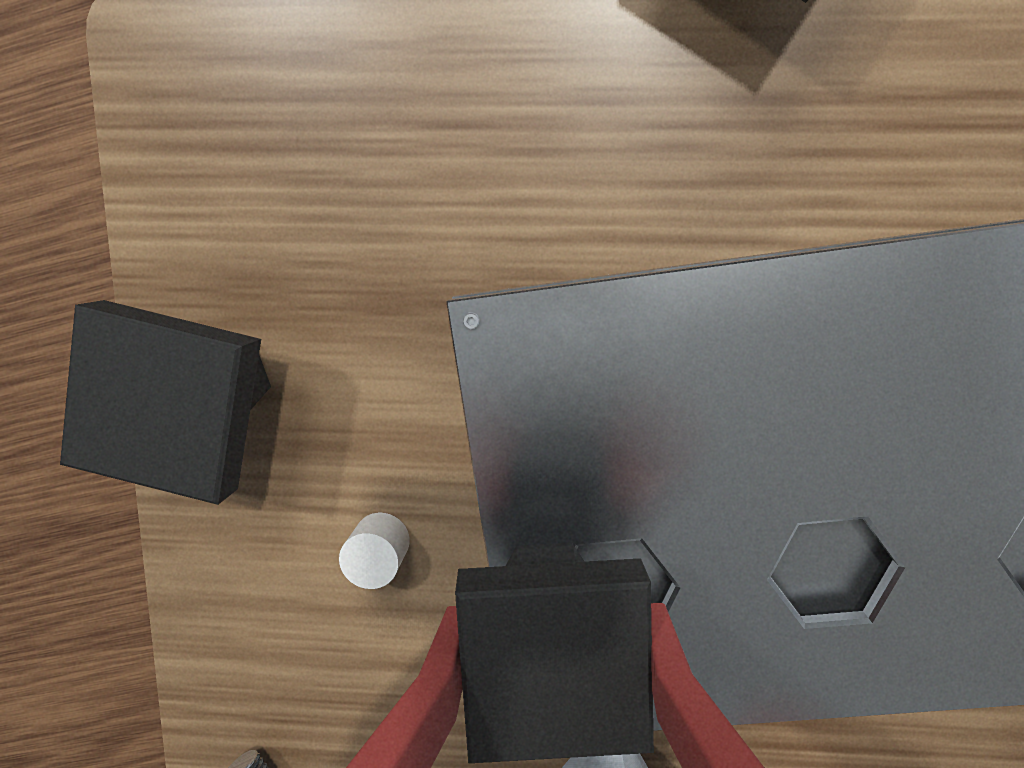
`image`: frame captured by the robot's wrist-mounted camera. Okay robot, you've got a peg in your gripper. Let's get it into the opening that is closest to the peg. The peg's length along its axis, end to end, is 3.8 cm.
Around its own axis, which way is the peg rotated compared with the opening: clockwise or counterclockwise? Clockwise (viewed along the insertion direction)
clockwise
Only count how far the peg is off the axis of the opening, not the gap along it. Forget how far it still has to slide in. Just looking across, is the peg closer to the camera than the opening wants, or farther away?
closer
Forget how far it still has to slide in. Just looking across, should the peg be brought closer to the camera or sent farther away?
farther away
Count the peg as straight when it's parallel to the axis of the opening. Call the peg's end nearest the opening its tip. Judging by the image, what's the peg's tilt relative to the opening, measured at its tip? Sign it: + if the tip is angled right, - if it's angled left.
-5.2°
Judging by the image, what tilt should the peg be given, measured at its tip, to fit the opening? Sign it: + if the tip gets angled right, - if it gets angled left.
5.2°
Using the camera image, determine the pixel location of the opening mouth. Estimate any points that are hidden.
[615, 593]
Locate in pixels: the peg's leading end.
[545, 585]
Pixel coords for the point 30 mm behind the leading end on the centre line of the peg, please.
[554, 653]
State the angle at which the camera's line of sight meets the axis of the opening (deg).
28.6 deg
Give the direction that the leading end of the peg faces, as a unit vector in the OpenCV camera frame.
[-0.01, -0.20, 0.98]
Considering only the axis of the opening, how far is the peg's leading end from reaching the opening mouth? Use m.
0.008 m
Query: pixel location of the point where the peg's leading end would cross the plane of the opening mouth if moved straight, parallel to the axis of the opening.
[546, 571]
